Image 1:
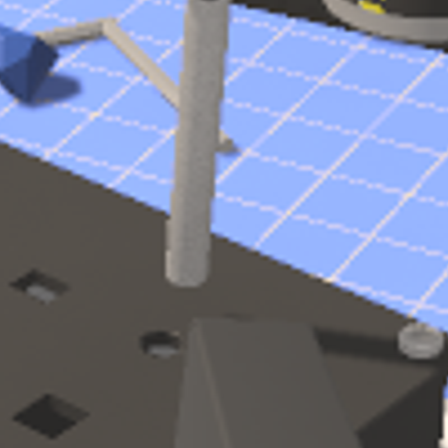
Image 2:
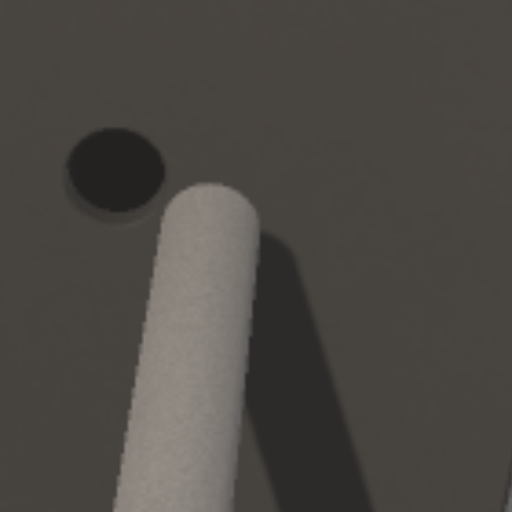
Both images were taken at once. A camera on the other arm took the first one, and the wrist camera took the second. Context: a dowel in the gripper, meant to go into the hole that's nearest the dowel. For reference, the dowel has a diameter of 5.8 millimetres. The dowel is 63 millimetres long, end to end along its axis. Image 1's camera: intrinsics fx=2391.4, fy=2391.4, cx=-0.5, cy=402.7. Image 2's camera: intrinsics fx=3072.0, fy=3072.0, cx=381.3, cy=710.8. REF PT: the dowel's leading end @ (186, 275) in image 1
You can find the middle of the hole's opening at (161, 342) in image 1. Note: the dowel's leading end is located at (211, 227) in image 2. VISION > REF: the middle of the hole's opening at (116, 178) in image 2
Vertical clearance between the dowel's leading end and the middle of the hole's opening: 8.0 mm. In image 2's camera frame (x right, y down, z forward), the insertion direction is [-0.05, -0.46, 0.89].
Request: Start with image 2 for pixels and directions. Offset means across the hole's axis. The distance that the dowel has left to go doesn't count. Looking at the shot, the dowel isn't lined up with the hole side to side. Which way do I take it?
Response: Left
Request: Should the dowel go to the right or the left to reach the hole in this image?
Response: The left
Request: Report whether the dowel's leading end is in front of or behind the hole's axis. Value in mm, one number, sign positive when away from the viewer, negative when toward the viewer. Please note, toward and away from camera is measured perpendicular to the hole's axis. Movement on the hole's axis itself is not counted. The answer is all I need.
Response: 0
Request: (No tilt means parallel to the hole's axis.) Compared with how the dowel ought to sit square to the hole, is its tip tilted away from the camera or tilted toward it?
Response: Toward it
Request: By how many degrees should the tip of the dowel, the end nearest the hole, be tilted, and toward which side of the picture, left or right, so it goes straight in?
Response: 3° to the left
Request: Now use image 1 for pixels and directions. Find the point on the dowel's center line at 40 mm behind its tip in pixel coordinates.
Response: (206, 28)
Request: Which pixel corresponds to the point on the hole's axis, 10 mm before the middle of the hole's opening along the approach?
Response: (161, 282)
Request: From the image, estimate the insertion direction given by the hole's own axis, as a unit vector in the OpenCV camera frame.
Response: [0.04, 0.82, 0.58]
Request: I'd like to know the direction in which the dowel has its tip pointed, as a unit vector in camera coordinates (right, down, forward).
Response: [-0.01, 0.75, 0.66]
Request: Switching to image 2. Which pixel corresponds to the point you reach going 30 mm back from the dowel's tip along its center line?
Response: (178, 473)
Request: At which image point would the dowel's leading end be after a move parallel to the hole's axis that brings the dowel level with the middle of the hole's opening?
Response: (211, 184)
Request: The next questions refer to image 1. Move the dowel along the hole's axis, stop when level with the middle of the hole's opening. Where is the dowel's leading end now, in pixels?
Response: (185, 324)
